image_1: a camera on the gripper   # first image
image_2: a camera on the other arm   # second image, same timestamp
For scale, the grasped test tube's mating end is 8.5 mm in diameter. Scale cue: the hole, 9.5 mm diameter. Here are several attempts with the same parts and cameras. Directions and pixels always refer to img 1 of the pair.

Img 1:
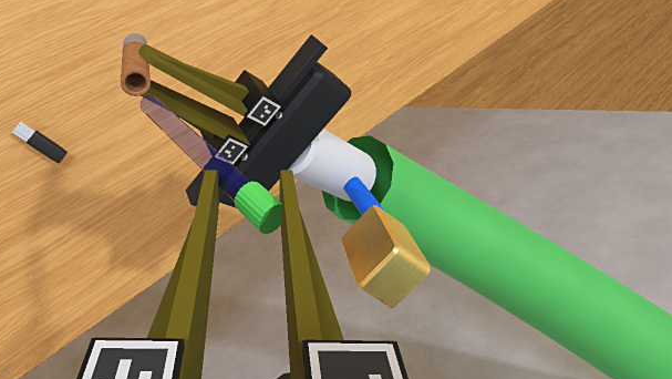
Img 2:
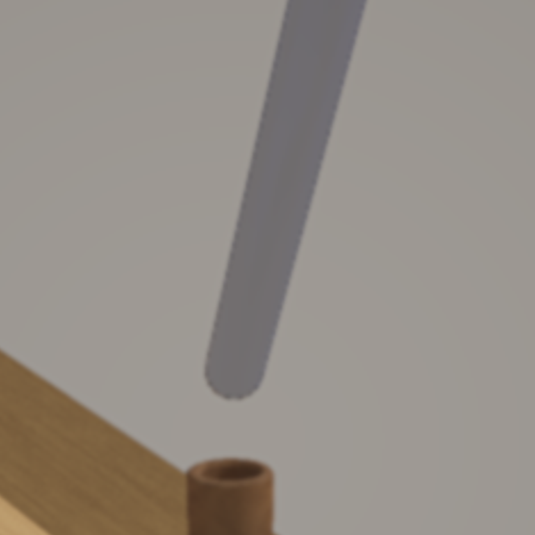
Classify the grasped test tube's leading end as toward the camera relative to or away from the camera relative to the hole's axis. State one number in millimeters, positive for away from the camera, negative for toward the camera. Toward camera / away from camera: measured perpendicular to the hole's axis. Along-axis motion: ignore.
+2.9
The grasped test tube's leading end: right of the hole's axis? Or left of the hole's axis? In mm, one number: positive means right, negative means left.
+4.4
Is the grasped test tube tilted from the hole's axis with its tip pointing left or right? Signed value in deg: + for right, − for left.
-23

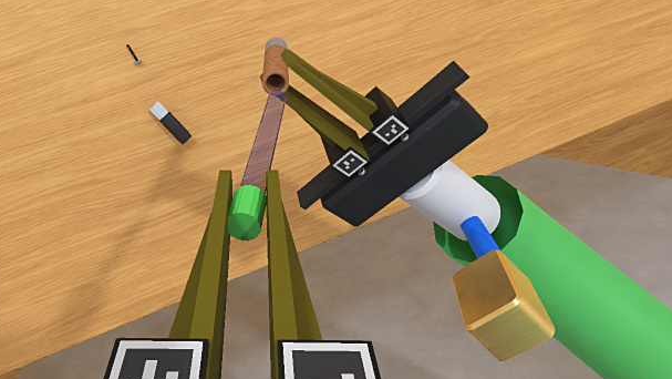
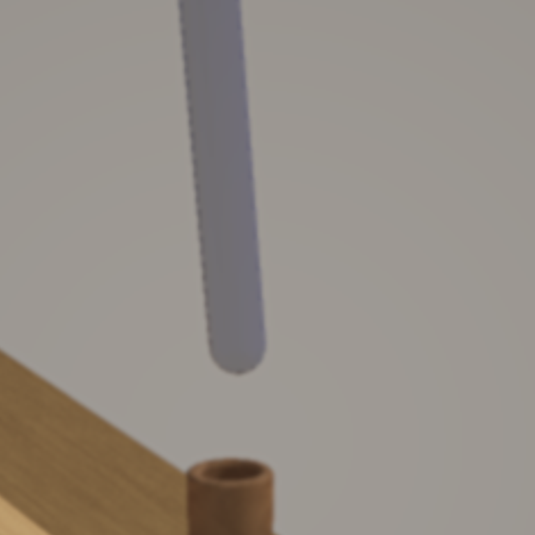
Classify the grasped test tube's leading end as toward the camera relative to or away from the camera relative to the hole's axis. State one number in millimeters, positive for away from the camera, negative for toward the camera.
-1.1
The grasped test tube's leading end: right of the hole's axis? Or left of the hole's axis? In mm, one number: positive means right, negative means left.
+1.3
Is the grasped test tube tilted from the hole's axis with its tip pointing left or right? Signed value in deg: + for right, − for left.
+6

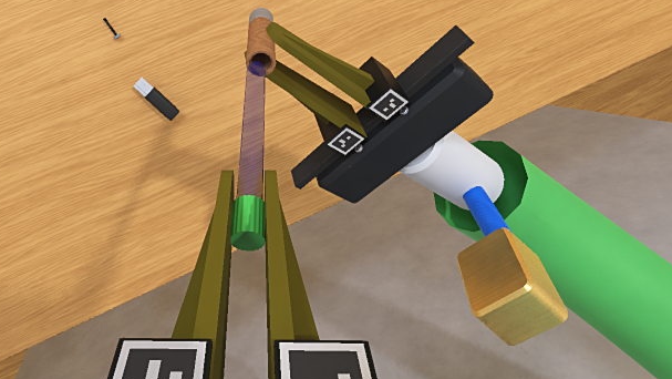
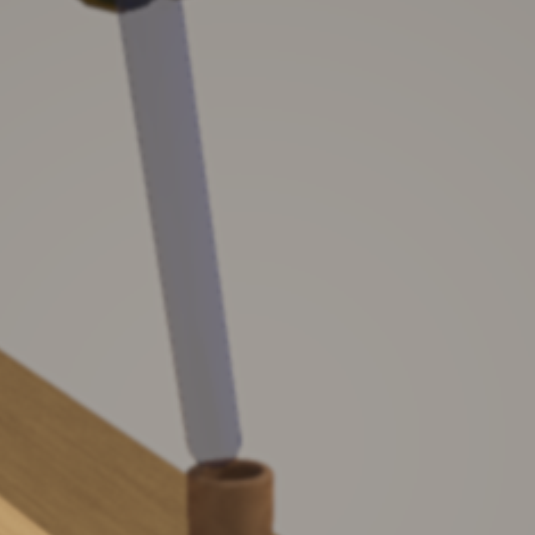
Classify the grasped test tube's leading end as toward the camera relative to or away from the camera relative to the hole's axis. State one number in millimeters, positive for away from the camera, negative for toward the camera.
+0.8
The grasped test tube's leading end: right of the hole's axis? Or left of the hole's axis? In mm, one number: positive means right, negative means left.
-2.1
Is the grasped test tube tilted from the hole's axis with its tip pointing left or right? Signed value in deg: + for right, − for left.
+1

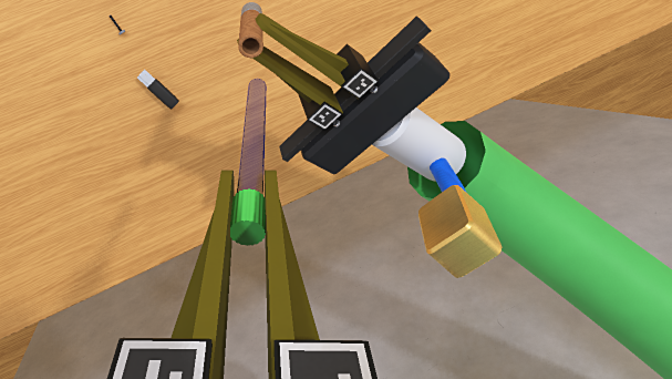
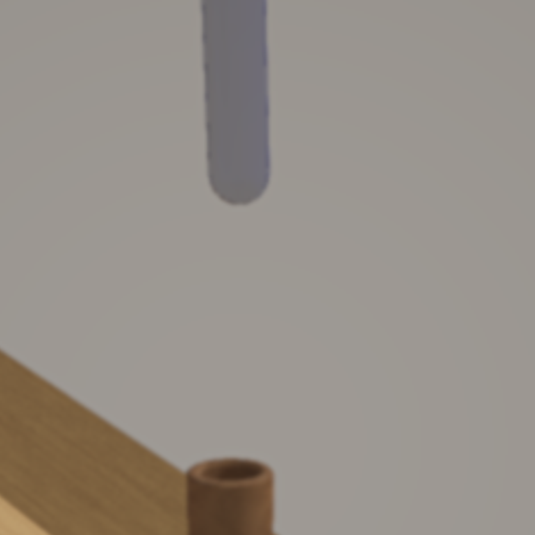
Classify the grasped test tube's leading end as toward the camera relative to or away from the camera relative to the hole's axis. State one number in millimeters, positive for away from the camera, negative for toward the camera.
+0.5
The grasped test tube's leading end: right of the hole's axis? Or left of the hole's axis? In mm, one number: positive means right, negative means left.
+3.6
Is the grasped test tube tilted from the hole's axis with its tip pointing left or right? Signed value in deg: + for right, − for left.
+2

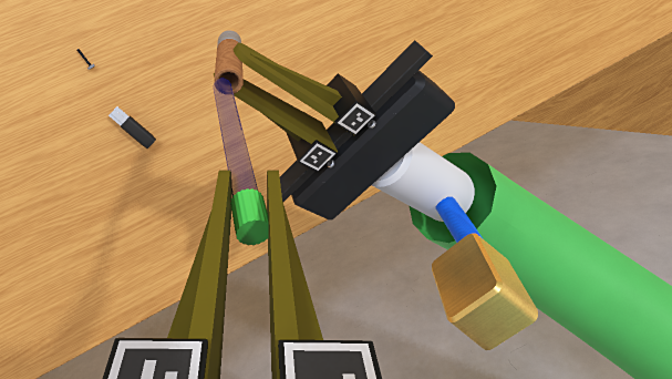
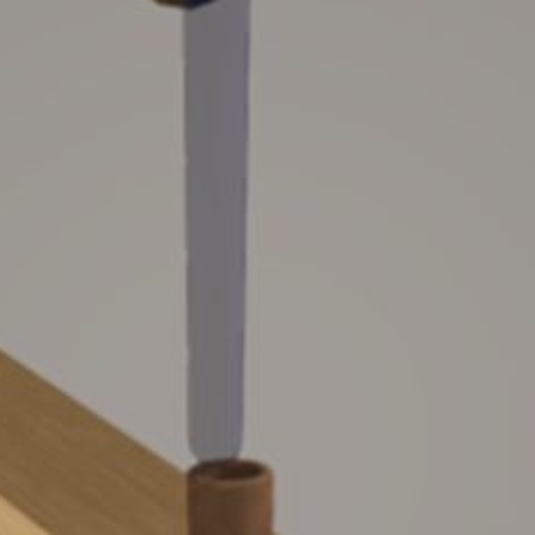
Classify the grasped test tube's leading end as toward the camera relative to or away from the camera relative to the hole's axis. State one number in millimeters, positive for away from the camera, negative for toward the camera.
+0.5
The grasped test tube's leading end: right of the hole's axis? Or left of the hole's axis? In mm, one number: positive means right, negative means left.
-3.3
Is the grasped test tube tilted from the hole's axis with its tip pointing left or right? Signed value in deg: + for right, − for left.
-8

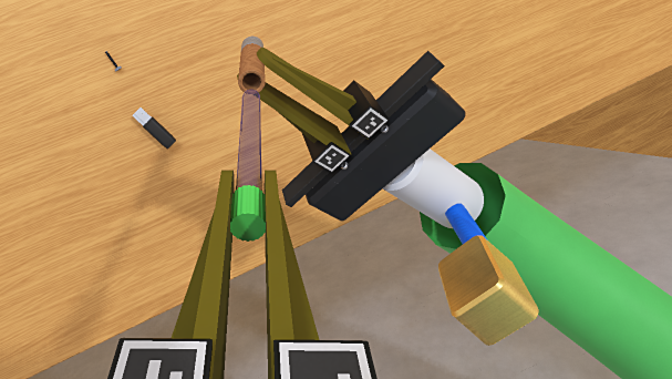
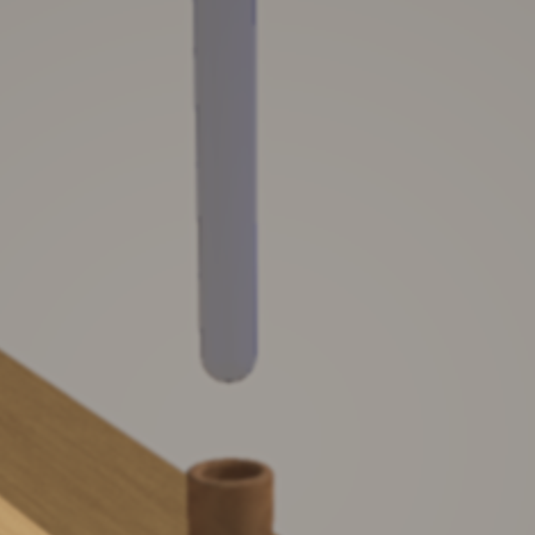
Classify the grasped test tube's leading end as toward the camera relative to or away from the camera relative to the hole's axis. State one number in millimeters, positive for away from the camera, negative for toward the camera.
0.0
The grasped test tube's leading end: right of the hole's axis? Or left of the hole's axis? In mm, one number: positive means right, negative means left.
0.0
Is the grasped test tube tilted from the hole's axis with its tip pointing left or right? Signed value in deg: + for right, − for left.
0
